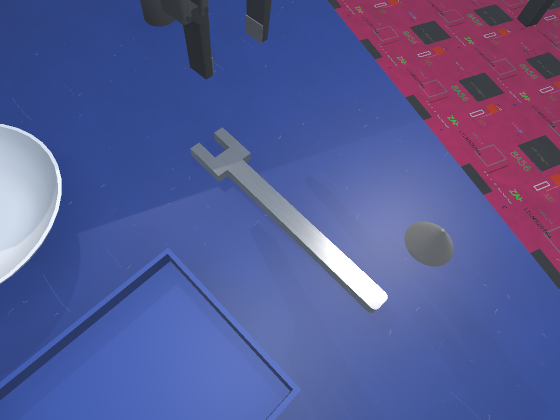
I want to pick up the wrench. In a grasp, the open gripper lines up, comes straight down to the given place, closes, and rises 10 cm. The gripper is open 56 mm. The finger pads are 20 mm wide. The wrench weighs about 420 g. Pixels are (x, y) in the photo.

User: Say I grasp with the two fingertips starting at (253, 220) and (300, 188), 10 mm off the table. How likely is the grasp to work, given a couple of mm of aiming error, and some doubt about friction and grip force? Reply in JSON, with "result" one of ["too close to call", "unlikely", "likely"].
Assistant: {"result": "too close to call"}
